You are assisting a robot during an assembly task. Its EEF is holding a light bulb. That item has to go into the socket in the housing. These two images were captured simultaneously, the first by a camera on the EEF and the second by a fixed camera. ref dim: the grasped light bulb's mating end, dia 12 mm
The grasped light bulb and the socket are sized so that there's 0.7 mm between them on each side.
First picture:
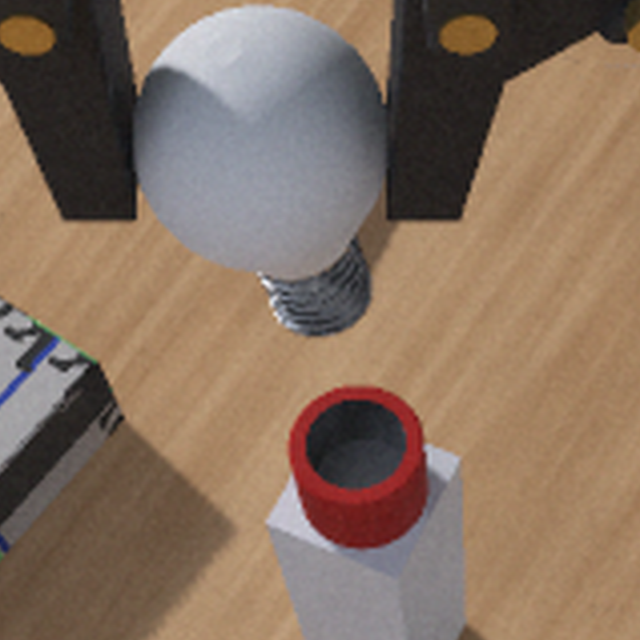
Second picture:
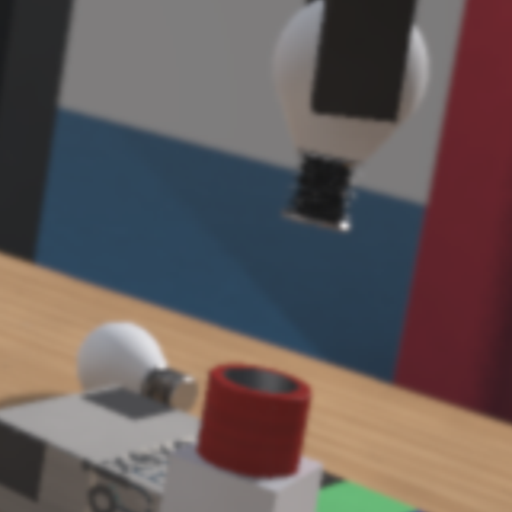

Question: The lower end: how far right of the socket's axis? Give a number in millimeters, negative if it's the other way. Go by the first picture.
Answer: -0.7
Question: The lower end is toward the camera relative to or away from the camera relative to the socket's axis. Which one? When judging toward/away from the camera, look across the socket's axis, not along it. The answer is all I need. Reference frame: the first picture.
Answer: Away
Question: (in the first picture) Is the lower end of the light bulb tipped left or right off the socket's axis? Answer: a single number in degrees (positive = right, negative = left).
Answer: 8
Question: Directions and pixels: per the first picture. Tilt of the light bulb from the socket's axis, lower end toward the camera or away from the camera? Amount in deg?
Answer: Toward, 5°
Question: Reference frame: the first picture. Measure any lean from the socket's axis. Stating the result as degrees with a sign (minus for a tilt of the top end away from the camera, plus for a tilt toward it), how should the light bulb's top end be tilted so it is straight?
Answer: +5°
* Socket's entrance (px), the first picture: x=355, y=443
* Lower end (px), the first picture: x=325, y=297
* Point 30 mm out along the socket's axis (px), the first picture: x=335, y=325
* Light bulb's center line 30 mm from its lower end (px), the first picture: x=253, y=123
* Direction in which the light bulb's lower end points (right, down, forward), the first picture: [0.24, 0.43, 0.87]
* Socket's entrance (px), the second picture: x=260, y=380
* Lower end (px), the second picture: x=314, y=222
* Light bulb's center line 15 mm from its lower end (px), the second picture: x=333, y=137
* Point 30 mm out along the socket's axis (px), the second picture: x=289, y=214
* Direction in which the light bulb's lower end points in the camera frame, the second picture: [-0.21, 0.98, 0.04]
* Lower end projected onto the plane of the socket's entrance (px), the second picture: x=286, y=382
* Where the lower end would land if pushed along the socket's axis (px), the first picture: x=345, y=414
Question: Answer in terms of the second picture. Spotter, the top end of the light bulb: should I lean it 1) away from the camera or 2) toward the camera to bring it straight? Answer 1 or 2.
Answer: 2
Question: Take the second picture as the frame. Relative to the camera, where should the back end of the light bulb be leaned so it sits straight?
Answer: Toward the camera
